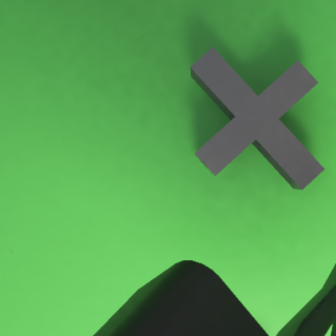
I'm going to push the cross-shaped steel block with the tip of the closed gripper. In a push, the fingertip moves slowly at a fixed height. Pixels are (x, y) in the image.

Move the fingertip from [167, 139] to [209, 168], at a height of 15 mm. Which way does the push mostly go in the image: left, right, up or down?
right

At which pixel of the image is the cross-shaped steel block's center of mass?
[254, 120]

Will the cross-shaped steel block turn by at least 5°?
Yes.
